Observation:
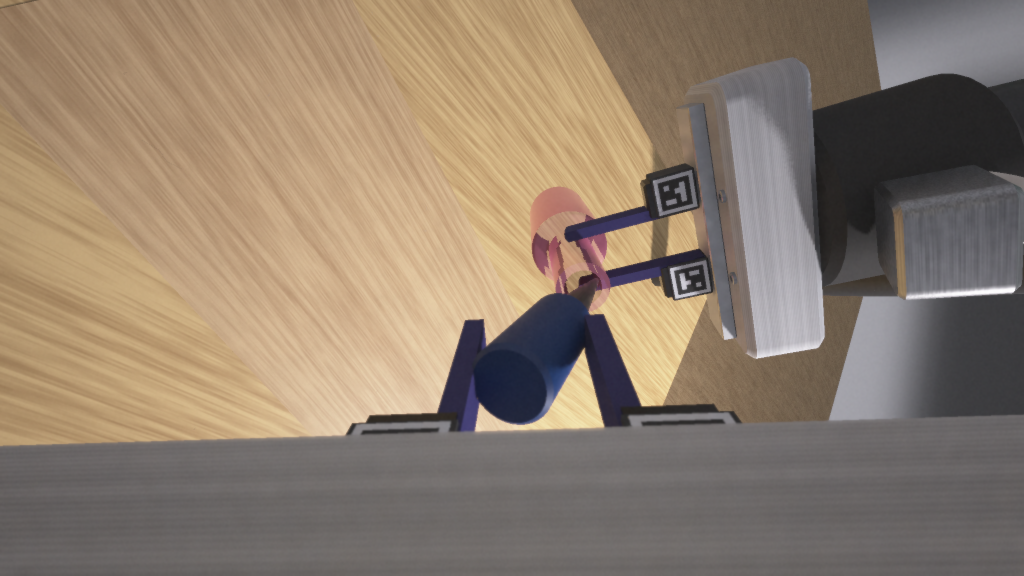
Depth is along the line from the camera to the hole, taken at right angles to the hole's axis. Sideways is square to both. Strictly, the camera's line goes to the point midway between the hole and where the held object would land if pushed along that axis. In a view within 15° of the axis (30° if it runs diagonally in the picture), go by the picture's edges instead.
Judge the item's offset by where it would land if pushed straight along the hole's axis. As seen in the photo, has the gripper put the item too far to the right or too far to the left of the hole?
It has put it too far to the right.

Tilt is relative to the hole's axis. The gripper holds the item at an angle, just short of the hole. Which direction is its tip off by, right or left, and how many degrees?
Right, 16 degrees

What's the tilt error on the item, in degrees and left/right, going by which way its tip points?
16° right

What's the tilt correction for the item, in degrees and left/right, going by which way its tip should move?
16° left

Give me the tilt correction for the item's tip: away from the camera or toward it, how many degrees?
Toward the camera, 14°

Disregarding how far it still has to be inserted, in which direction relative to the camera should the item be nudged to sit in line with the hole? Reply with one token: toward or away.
away

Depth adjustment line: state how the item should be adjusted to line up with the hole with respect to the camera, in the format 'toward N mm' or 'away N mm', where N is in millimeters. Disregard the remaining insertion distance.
away 2.7 mm

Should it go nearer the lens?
No
